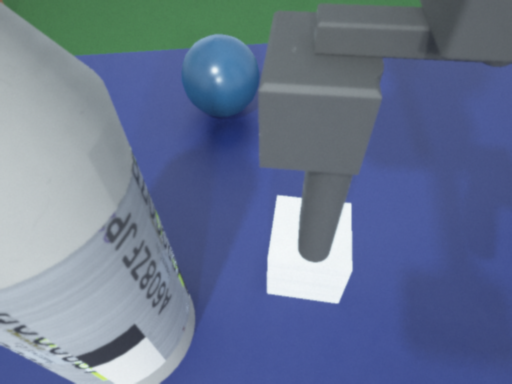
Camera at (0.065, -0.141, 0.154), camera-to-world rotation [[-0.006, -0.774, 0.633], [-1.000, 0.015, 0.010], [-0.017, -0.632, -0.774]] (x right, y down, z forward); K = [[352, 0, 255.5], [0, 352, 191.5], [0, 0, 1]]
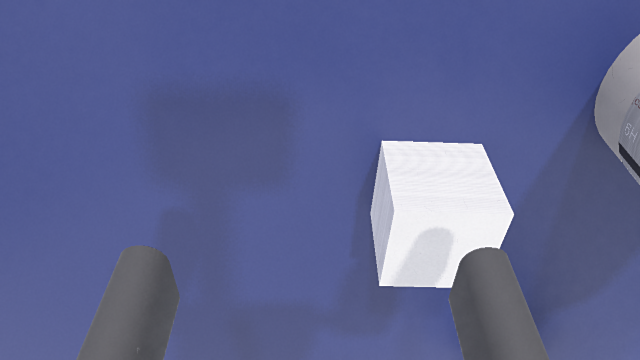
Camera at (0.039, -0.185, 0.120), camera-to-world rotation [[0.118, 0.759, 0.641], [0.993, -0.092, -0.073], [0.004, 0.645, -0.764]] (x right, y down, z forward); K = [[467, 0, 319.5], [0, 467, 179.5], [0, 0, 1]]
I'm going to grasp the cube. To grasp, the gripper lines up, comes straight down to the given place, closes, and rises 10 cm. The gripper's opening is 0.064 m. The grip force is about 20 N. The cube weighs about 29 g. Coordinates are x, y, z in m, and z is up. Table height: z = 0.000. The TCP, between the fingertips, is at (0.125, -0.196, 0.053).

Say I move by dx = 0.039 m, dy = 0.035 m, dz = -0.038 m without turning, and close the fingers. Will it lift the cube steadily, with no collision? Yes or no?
Yes
